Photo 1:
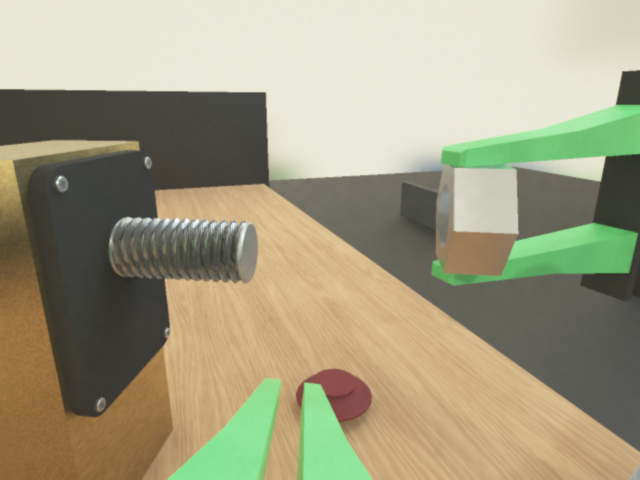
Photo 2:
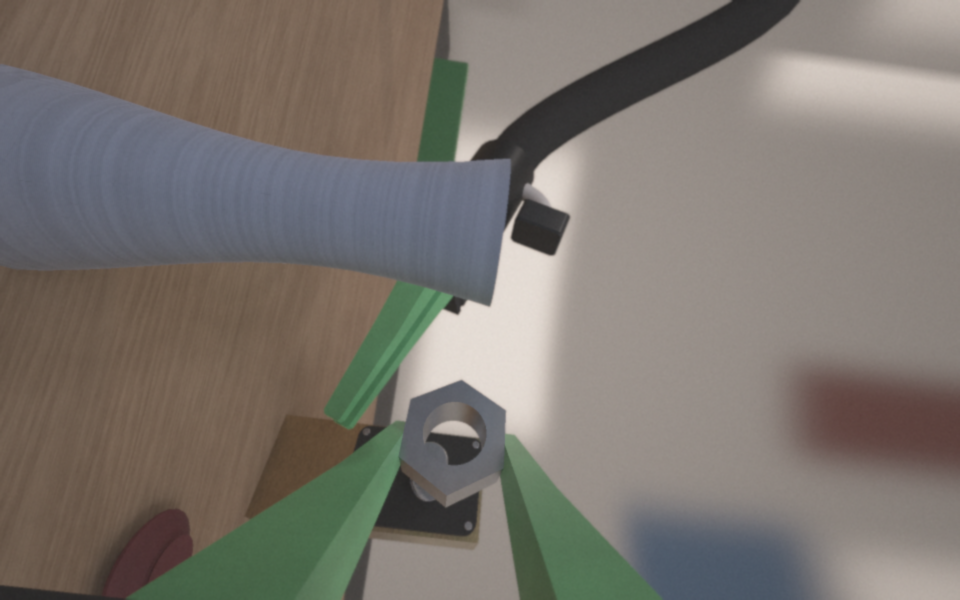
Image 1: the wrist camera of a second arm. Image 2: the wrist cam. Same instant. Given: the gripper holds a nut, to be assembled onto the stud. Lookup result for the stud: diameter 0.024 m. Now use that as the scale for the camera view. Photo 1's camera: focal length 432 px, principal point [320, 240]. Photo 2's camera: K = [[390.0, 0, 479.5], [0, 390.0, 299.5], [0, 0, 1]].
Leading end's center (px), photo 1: [443, 214]
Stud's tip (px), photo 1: [250, 252]
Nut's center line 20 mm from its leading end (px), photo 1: [498, 217]
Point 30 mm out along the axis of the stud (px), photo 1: [329, 256]
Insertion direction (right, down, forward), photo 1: [-0.99, -0.04, 0.12]
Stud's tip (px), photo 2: [428, 461]
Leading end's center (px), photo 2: [453, 449]
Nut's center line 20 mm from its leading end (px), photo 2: [454, 432]
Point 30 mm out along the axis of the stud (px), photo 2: [427, 444]
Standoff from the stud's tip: 71.8 mm
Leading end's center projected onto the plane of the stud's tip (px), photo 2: [447, 489]
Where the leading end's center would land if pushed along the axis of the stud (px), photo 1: [258, 209]

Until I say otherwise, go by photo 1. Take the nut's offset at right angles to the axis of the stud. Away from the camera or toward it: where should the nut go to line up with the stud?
Toward it

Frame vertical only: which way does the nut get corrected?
Toward the bottom

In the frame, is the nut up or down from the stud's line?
It's up from the line in the frame.

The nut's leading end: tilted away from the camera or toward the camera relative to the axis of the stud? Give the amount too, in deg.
0°

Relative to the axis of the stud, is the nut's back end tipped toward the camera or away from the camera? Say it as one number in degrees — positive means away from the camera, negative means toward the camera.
0

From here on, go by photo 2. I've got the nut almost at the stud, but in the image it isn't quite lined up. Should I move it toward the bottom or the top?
top

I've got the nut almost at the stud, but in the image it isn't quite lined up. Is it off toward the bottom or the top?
bottom
